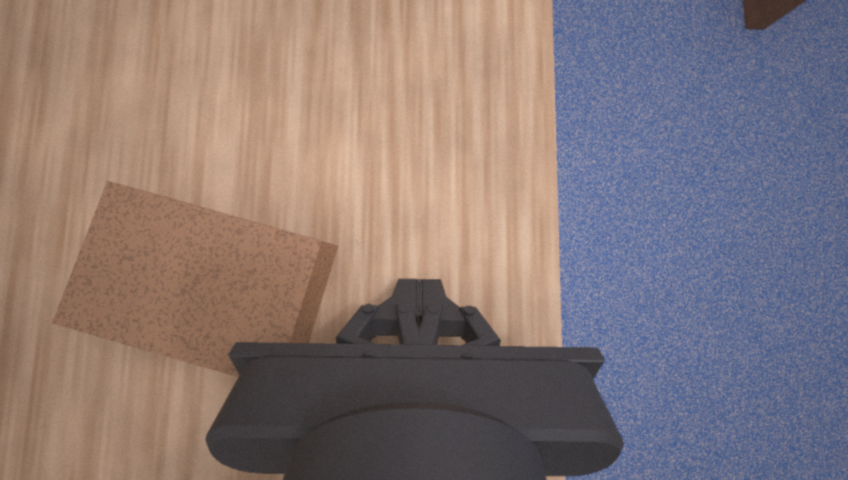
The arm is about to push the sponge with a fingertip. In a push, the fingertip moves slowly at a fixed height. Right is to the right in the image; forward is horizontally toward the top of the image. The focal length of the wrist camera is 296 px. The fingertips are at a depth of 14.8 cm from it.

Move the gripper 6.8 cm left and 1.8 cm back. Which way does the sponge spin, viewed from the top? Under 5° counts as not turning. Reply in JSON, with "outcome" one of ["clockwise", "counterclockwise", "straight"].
{"outcome": "clockwise"}
